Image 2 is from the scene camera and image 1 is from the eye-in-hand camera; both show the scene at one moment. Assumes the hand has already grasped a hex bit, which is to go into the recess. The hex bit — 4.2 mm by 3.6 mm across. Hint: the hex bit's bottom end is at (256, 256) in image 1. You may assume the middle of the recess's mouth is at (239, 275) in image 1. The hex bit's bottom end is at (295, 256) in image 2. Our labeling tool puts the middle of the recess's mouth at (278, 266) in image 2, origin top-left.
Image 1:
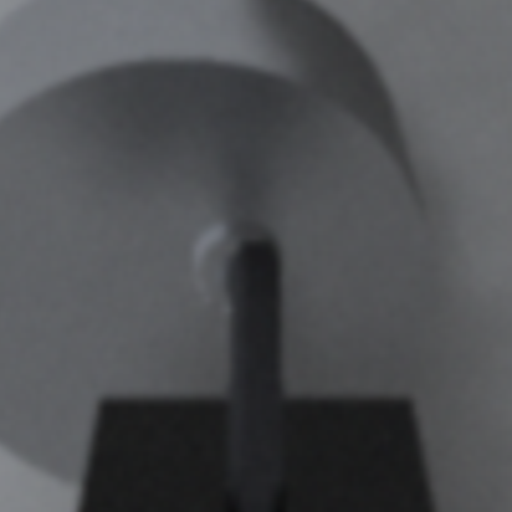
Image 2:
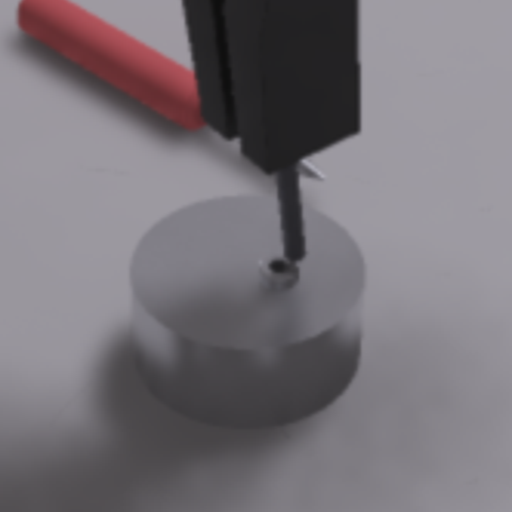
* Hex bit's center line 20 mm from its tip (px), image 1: (256, 407)
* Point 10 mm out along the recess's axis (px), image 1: (247, 338)
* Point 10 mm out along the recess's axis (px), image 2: (279, 225)
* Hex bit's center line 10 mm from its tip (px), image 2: (291, 215)
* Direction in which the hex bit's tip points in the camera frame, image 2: [0.09, 0.78, 0.62]
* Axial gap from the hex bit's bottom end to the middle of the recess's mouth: 2 mm
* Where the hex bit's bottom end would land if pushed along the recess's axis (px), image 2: (295, 264)
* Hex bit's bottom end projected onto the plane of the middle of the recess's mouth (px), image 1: (254, 245)
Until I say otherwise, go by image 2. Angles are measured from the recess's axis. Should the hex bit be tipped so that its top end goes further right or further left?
right
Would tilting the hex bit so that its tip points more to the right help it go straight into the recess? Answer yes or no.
no
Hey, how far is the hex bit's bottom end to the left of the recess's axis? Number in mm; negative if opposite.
-3
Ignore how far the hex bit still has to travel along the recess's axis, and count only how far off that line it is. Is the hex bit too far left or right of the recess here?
right
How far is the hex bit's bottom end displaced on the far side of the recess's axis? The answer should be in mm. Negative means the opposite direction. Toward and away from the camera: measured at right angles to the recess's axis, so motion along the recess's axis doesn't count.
1
